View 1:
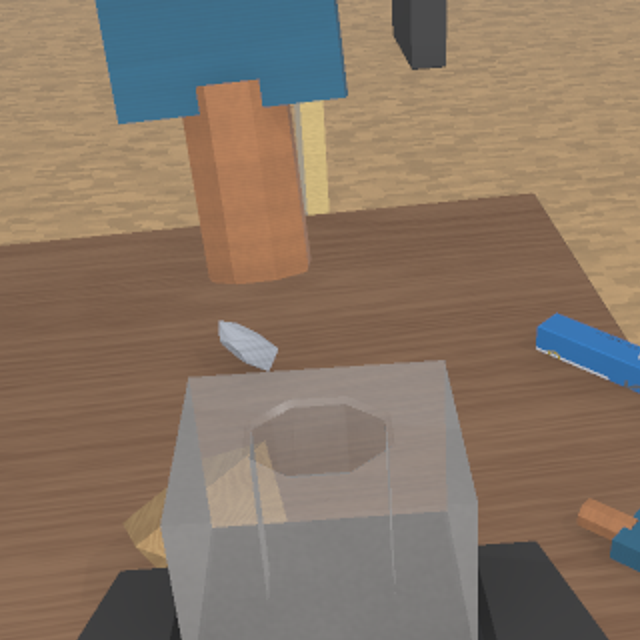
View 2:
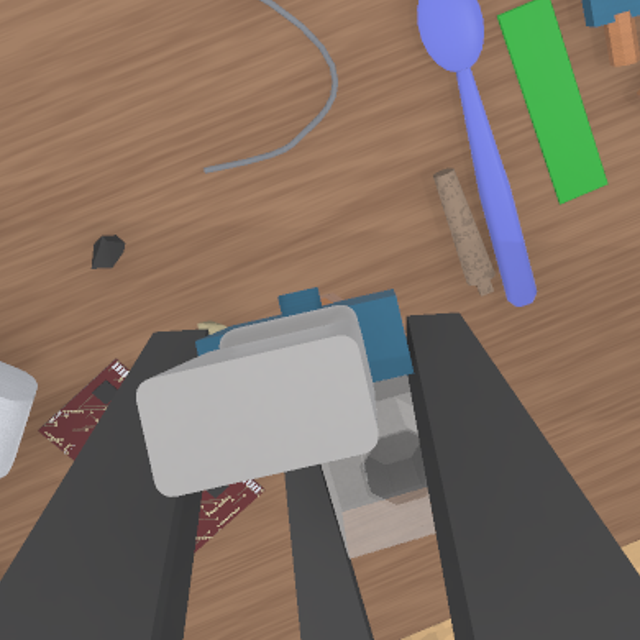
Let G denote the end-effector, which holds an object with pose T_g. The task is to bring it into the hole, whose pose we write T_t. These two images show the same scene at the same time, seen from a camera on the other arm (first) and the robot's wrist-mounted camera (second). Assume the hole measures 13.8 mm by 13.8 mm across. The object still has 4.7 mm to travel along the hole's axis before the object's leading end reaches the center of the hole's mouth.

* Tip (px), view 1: [261, 273]
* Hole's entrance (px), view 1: [318, 433]
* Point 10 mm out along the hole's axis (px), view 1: [310, 344]
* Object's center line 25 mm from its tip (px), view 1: [229, 56]
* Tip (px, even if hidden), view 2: [326, 329]
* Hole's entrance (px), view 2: [402, 469]
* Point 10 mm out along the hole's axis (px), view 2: [409, 493]
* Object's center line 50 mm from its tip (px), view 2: [301, 360]
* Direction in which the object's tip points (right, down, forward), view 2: [0.02, 0.03, 1.00]
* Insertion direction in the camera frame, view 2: [-0.09, -0.17, 0.98]
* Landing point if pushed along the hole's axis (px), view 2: [325, 322]
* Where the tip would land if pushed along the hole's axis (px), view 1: [265, 308]
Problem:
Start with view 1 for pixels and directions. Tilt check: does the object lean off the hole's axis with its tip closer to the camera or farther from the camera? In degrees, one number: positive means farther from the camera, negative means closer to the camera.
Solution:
-13
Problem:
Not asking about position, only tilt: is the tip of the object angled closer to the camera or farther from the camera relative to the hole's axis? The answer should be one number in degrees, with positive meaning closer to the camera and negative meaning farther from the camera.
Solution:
+13
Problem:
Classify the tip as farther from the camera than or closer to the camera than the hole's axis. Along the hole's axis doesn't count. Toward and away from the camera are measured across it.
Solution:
Farther
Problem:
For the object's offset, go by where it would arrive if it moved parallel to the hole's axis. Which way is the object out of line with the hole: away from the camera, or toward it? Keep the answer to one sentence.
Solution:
It is out of line away from the camera.
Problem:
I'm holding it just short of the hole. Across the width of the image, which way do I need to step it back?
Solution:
To the right.
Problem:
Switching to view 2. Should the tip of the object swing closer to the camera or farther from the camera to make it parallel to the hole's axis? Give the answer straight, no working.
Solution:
Closer
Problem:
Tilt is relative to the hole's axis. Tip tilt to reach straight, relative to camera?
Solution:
12° toward the camera.
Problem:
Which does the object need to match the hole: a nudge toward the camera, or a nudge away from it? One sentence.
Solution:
It needs a nudge away from the camera.
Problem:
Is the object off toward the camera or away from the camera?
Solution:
toward the camera
